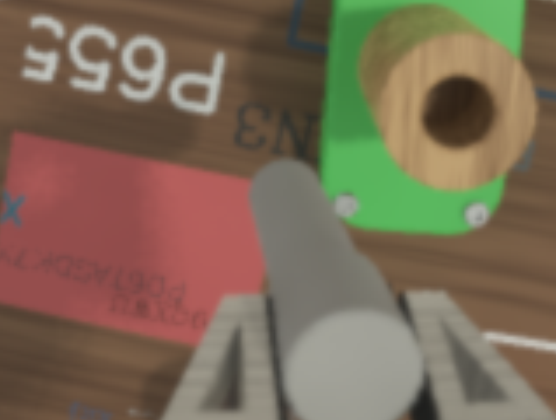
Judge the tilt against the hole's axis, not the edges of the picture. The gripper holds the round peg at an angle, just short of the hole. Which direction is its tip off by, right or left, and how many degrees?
Left, 5 degrees
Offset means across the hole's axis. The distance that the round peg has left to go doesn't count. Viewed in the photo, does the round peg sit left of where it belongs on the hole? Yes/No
Yes
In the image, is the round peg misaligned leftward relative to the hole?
Yes
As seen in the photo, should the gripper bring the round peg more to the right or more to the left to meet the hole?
It should bring it more to the right.
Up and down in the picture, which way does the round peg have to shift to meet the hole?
Up
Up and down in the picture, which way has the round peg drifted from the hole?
Down
